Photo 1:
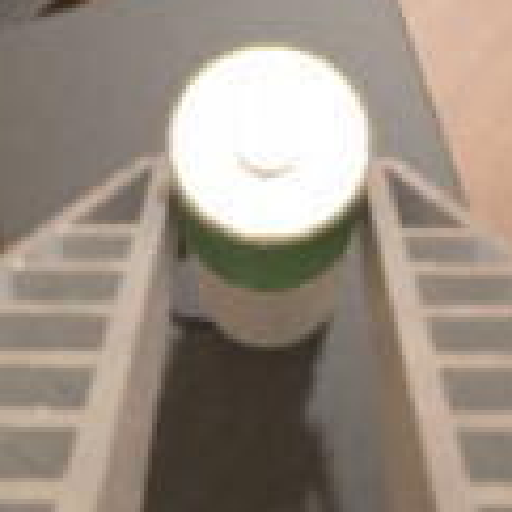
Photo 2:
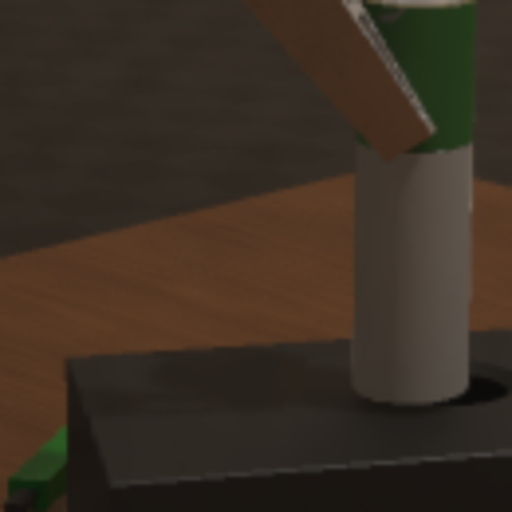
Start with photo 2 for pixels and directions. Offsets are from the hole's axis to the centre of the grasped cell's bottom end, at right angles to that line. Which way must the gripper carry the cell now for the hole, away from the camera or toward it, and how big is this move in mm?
Away from the camera, 8 mm.

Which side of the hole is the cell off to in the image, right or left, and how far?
Left, 6 mm

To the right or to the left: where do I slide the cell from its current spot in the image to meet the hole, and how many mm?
To the right, 6 mm

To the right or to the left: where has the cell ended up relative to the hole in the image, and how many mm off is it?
To the left, 6 mm
